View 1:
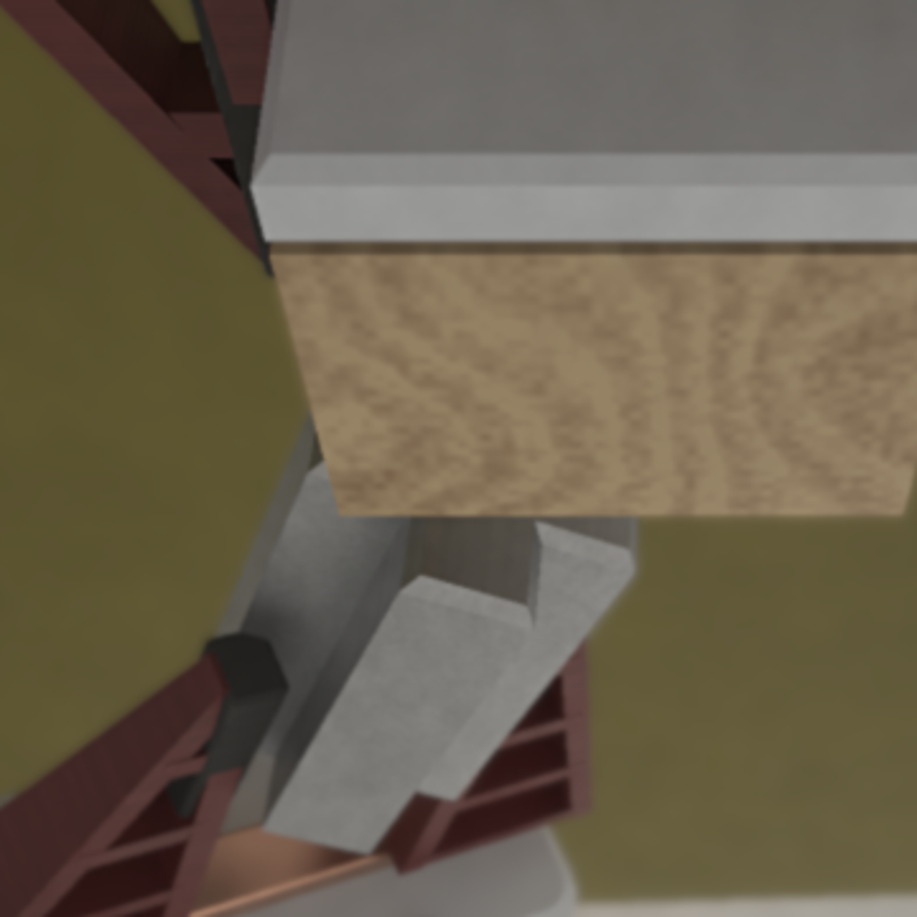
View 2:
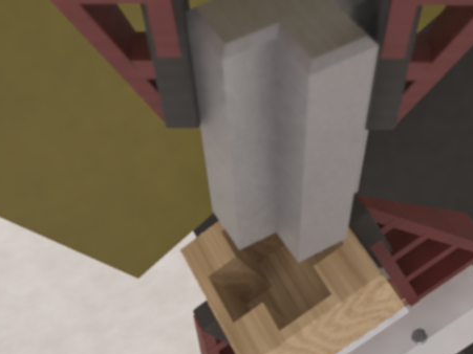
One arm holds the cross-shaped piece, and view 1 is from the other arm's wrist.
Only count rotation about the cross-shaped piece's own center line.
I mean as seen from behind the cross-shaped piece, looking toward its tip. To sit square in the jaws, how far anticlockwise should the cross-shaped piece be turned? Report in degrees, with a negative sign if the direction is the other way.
-31
